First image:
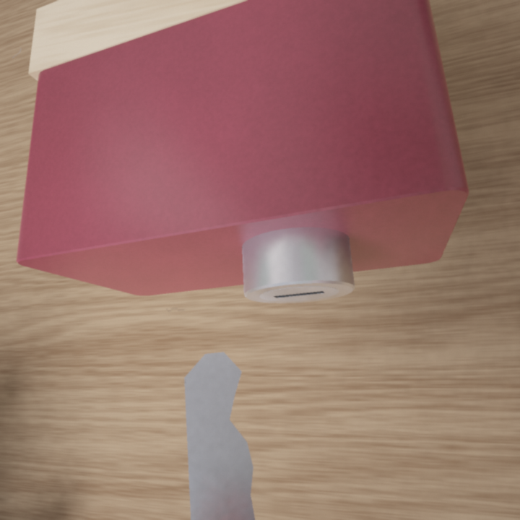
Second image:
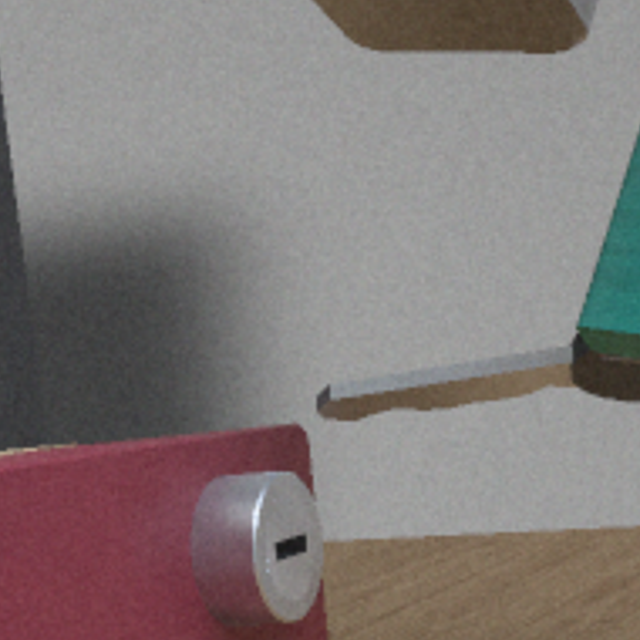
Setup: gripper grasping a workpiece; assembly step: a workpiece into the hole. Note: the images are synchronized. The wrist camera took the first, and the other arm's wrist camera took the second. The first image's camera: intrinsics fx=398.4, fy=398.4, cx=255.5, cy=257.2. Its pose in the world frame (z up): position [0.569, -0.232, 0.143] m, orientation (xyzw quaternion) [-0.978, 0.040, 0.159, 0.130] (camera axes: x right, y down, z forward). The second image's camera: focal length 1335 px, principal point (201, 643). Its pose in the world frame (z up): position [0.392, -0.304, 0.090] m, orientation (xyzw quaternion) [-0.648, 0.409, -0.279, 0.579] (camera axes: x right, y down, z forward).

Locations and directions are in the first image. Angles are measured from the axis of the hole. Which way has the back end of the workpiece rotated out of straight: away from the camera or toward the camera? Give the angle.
Toward the camera, 3.6°
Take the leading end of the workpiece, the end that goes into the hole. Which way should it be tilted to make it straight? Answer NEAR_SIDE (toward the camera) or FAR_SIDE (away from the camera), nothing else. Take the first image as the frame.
NEAR_SIDE
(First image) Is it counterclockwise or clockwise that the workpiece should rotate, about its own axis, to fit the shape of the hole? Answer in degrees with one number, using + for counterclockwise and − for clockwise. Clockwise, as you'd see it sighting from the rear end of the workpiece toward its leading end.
21.6
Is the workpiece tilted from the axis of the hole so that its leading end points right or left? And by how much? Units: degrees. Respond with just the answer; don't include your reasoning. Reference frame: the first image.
3.6° left
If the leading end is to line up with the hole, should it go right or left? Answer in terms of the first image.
right
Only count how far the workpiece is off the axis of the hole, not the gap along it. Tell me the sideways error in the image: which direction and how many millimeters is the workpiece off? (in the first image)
Left, 14 mm
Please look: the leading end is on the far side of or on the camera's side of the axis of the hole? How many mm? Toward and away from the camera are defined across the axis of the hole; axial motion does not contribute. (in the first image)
15 mm to the camera's side
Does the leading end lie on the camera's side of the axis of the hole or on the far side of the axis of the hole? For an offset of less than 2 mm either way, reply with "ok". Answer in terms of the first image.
camera's side
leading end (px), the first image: (214, 353)
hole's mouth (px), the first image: (299, 294)
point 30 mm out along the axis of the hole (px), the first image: (312, 469)
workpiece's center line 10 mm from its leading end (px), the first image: (220, 427)
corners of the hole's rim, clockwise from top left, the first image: (273, 295), (322, 290), (325, 292), (276, 297)
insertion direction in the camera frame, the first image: [-0.05, -0.96, 0.27]
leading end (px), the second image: (320, 408)
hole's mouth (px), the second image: (291, 547)
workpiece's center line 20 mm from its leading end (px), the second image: (479, 383)
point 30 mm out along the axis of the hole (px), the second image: (505, 536)
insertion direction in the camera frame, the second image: [-0.86, 0.01, 0.51]
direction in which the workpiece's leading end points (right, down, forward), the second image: [-0.89, 0.06, 0.45]
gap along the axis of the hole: 11 mm
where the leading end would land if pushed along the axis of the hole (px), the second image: (244, 416)
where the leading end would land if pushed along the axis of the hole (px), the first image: (213, 281)
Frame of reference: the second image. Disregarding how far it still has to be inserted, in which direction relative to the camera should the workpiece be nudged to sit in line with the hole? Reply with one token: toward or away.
away
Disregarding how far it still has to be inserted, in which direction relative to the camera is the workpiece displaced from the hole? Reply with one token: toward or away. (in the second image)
toward
